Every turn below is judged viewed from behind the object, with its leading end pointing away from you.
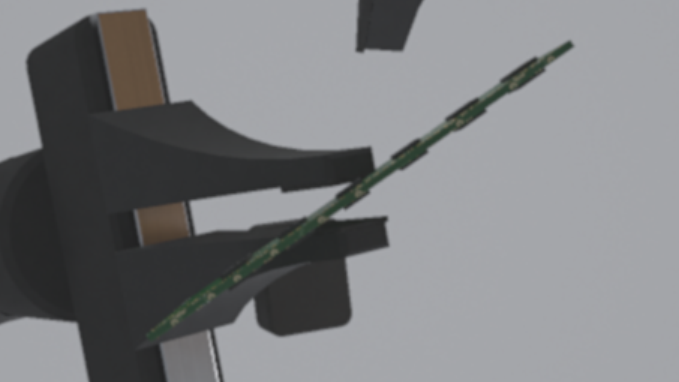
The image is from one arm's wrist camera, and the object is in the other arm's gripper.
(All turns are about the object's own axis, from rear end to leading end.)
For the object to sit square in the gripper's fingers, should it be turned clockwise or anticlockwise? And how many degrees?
24° anticlockwise
